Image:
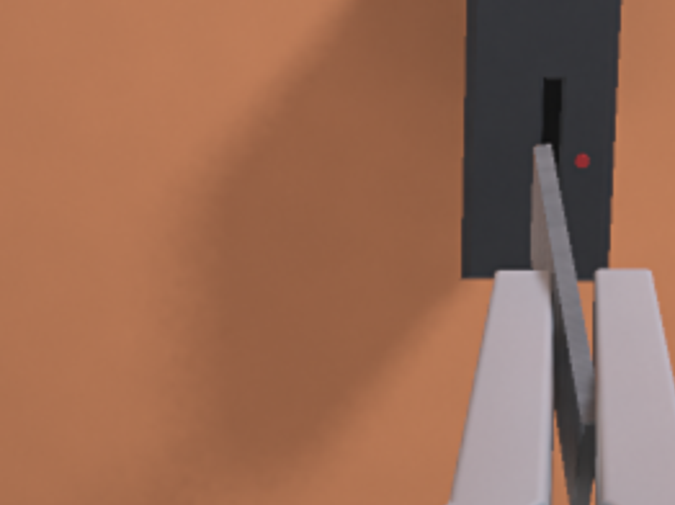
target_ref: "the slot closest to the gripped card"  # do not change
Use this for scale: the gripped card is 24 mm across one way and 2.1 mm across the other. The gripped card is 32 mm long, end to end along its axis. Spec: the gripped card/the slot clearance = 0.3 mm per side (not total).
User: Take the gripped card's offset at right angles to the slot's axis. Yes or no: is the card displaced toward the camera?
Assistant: Yes
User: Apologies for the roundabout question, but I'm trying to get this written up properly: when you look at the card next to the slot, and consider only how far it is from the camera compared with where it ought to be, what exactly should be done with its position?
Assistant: Move it farther from the camera
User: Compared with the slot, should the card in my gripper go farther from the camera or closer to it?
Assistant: It should go farther from the camera.
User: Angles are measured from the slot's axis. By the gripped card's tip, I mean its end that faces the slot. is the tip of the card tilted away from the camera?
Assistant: no
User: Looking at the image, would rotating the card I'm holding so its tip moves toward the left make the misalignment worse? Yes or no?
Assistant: Yes
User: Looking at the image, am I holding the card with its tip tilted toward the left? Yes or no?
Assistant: Yes
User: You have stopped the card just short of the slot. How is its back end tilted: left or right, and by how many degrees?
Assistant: Right, 11°
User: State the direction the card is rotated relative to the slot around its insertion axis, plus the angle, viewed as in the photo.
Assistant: counterclockwise, 2°
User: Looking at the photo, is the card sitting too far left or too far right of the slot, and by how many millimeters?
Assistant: Too far left, 1 mm
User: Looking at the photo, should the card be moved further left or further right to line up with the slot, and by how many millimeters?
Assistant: Further right, 1 mm
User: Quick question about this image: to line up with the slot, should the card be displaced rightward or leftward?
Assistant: It should be displaced rightward.
